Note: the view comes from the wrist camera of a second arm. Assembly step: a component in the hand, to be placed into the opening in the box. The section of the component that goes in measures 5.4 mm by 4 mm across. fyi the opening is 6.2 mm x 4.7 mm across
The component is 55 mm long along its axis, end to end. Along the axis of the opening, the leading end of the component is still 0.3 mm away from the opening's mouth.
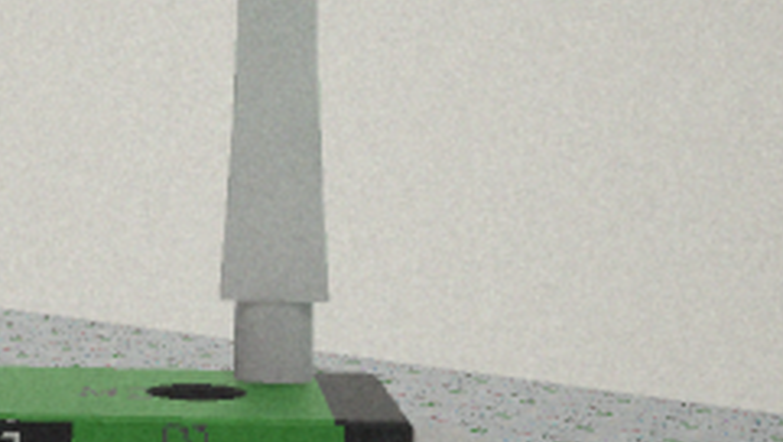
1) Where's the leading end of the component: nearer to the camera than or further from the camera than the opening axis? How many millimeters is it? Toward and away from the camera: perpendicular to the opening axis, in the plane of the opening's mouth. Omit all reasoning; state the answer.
3 mm further
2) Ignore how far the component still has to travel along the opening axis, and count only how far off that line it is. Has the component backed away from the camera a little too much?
Yes
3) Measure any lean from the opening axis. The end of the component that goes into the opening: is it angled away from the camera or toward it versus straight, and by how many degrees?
Toward the camera, 6°
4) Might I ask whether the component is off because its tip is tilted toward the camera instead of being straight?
Yes
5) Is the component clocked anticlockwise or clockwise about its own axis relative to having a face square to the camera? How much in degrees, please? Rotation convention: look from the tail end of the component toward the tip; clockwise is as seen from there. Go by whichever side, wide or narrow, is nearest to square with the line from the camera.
1° clockwise
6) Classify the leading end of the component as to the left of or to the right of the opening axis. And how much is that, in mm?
5 mm right
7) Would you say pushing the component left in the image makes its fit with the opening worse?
No
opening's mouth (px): (196, 392)
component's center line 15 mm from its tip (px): (275, 162)
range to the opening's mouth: 8.1 cm
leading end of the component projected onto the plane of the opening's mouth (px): (273, 385)
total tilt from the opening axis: 6°
